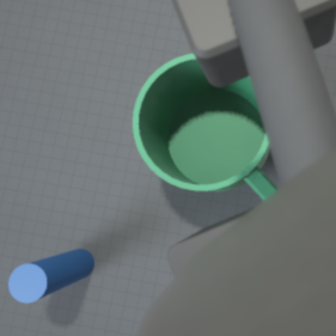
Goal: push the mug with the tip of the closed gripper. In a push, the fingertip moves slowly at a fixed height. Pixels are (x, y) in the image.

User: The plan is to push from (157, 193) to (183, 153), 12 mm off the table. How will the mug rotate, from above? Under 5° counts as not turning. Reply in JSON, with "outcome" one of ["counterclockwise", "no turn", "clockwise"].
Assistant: {"outcome": "clockwise"}
